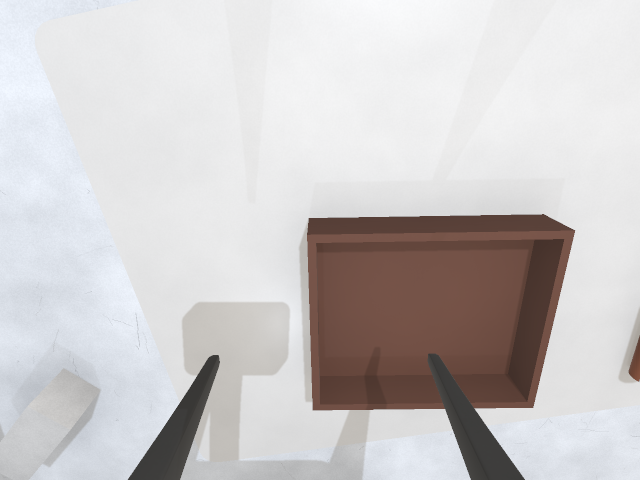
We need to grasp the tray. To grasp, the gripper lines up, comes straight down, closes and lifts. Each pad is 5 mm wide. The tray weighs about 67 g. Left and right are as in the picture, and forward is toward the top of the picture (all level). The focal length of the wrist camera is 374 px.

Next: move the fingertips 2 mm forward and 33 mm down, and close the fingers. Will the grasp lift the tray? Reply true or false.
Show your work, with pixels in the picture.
Open fingertips: [236, 309] and [408, 307]
Their height above the table: 32 mm
Way in: clear.
Between the pads: nothing. They close 6 mm short of it.
Answer: false

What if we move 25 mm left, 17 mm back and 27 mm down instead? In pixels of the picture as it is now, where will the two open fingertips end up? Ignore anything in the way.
[184, 350] and [354, 349]

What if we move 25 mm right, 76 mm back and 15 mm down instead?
[293, 465] and [455, 464]
